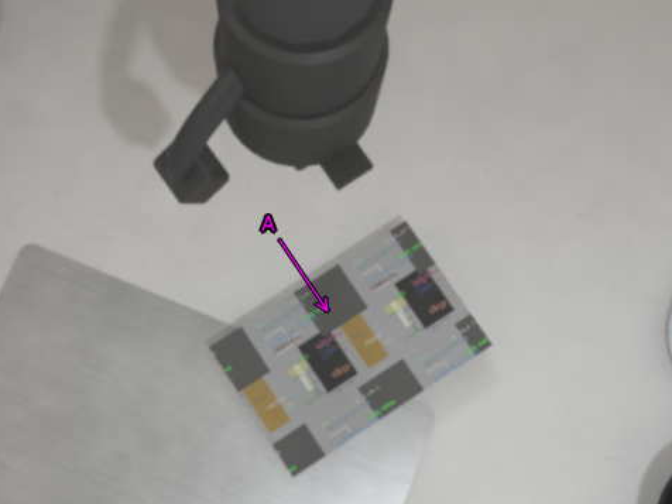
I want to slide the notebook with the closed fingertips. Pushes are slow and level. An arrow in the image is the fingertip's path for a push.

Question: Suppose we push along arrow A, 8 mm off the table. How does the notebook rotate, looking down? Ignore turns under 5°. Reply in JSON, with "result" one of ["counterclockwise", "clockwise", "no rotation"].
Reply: {"result": "no rotation"}
